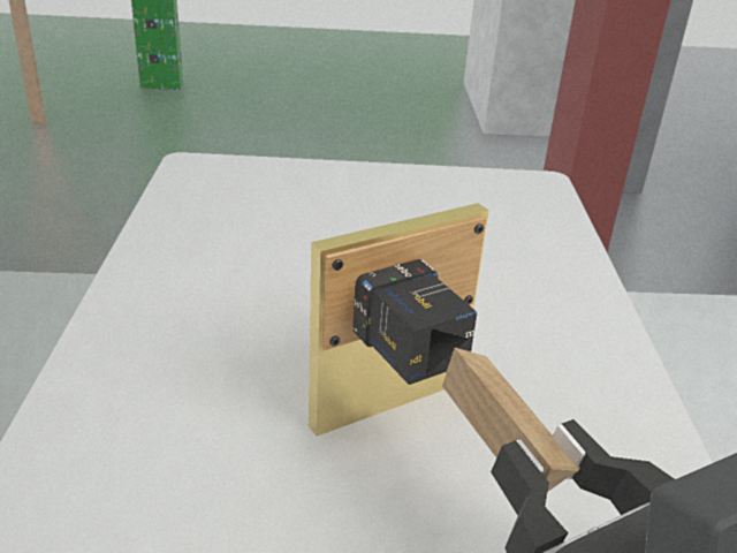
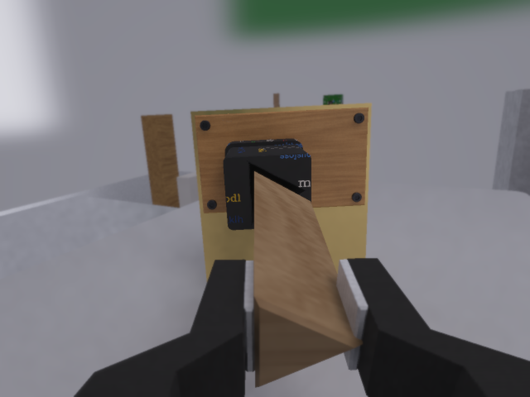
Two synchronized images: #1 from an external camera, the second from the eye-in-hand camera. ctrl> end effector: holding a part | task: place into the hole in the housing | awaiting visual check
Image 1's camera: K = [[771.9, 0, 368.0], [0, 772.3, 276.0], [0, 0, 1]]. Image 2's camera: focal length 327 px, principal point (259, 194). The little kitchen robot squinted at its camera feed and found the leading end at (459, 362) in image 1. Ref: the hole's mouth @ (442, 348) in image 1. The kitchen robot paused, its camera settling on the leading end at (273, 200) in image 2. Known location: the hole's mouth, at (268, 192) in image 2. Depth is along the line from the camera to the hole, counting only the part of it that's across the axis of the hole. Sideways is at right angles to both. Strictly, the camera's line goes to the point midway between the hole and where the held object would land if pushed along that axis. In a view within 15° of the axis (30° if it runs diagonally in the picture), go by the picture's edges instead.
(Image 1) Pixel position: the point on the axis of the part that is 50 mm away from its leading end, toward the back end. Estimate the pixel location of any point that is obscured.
(526, 445)

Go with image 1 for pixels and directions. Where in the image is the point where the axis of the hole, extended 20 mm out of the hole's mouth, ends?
(468, 372)

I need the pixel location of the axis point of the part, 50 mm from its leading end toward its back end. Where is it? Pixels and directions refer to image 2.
(283, 285)

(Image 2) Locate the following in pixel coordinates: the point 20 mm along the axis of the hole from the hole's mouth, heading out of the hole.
(271, 206)

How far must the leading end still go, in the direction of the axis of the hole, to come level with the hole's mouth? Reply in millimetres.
11.9 mm

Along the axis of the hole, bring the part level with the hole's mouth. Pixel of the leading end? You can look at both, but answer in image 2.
(271, 192)

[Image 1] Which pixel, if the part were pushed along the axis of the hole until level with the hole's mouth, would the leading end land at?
(444, 347)

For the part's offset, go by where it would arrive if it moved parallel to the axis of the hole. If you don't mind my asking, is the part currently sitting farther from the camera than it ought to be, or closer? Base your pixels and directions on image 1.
farther

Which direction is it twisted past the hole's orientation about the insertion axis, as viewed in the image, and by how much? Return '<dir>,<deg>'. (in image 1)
clockwise,2

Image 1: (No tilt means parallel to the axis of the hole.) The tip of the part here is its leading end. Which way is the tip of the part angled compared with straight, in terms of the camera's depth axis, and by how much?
Toward the camera, 6°

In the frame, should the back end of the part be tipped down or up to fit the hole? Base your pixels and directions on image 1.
up

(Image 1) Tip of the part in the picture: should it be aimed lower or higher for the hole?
lower

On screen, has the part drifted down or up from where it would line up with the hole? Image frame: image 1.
Up

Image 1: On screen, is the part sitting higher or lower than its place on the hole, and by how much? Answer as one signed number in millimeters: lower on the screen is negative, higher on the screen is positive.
+0.8 mm

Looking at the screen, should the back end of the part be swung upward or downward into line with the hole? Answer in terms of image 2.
upward

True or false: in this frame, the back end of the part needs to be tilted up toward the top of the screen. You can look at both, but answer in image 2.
True

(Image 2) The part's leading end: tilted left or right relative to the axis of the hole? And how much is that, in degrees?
right, 1 deg
